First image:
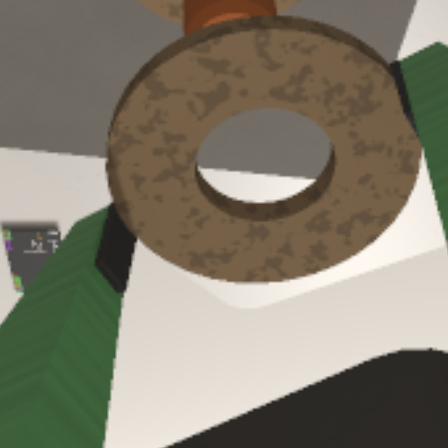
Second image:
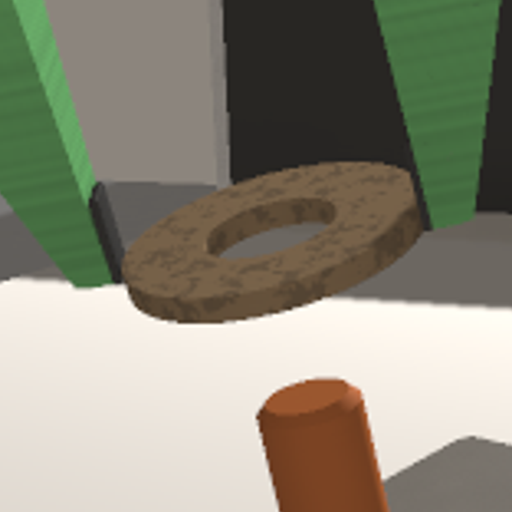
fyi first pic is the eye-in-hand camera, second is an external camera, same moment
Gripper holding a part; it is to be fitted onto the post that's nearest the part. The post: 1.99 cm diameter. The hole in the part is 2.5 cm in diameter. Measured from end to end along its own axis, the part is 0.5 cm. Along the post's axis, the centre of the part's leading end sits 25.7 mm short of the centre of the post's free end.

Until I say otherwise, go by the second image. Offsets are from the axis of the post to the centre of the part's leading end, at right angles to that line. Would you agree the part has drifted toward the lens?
No

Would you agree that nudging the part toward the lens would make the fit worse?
No
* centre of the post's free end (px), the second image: (306, 396)
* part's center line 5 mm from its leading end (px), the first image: (265, 166)

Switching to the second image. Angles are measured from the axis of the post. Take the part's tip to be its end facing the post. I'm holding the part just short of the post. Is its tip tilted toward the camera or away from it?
Away from the camera.

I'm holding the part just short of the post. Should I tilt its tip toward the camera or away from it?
Toward the camera.
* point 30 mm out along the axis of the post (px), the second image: (270, 242)
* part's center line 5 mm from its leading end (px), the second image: (269, 228)
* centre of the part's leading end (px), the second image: (276, 253)
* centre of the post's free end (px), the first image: (233, 46)
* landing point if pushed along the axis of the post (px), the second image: (307, 383)
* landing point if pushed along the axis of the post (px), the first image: (252, 66)
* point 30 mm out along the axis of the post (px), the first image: (243, 143)
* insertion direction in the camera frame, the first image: [-0.09, -0.52, 0.85]
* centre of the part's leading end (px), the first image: (263, 148)
